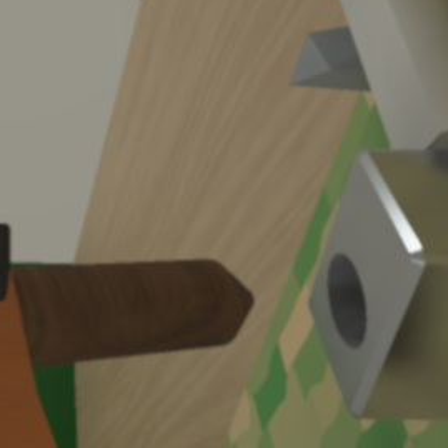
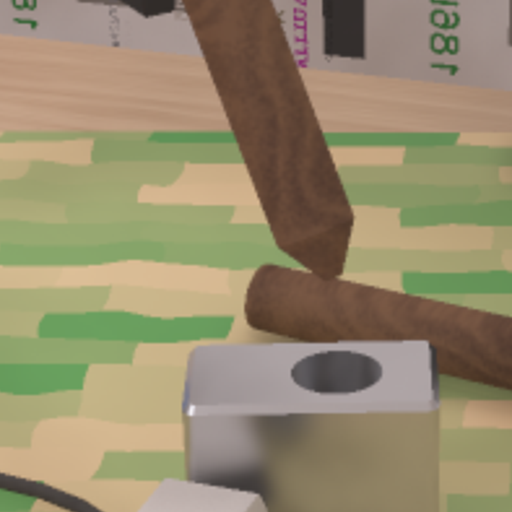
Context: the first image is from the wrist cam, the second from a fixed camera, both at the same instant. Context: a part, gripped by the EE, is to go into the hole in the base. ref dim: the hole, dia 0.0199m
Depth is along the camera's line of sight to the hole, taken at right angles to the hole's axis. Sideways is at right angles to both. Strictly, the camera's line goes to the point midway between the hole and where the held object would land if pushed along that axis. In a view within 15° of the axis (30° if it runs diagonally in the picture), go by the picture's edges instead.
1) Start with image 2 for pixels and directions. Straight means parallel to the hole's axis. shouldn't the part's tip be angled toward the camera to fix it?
no
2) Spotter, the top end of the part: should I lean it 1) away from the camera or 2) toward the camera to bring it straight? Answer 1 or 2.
2
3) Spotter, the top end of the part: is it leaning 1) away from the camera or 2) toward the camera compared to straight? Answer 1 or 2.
1
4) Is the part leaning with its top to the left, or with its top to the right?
Top to the left
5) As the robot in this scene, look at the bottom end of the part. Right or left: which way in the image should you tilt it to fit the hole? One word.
left
